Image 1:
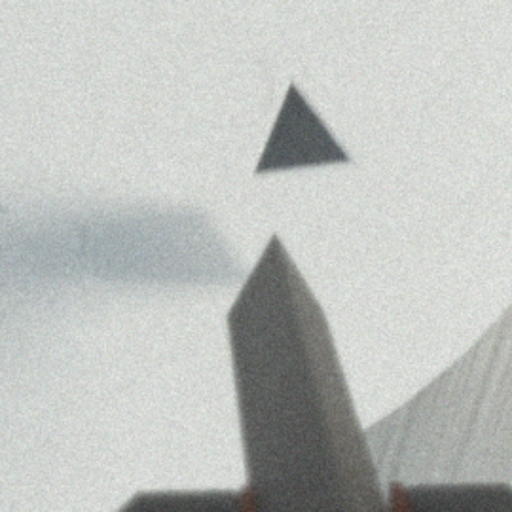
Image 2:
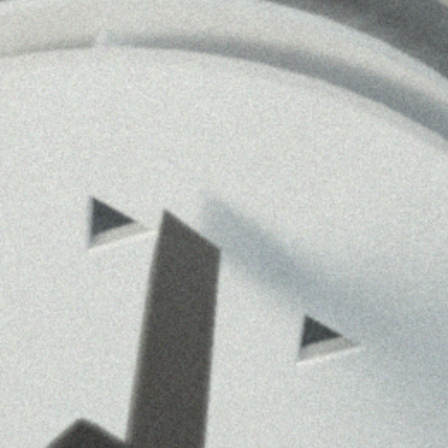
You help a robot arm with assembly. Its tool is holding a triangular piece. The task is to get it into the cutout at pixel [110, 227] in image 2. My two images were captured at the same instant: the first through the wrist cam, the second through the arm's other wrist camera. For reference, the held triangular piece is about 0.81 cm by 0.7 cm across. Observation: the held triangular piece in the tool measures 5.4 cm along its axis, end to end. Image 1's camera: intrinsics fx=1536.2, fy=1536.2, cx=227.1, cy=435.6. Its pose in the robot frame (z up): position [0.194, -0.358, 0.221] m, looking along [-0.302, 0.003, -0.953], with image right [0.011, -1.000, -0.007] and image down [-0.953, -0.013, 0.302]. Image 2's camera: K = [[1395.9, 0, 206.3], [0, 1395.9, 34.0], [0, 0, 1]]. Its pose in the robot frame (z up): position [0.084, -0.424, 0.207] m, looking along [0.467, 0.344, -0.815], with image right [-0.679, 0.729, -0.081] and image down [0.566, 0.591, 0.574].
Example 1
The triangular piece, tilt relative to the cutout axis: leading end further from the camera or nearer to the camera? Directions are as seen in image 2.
further
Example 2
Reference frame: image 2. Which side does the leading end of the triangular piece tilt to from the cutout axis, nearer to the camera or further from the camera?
further
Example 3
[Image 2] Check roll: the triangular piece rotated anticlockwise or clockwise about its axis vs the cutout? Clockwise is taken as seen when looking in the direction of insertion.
clockwise
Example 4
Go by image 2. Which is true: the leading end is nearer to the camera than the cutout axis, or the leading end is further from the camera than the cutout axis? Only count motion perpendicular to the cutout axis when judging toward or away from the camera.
nearer
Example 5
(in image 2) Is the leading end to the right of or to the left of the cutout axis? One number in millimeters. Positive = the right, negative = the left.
8
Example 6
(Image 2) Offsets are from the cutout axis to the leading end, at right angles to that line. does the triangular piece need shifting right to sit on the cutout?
no
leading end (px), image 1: (275, 286)
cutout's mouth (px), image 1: (298, 140)
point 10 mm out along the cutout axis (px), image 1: (303, 155)
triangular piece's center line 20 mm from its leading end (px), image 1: (294, 369)
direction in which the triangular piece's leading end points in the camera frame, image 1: [-0.04, -0.38, 0.93]
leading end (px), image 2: (178, 241)
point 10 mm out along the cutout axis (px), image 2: (97, 290)
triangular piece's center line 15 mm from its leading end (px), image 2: (166, 337)
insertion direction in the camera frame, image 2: [0.08, -0.57, 0.81]
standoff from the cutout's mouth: 8 mm
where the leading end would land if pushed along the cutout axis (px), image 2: (185, 188)
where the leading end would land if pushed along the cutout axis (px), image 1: (273, 266)
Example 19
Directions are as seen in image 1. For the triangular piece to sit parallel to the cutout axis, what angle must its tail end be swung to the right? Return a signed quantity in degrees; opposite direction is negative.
-3
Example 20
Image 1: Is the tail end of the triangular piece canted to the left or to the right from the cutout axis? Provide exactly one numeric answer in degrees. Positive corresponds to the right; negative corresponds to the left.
3
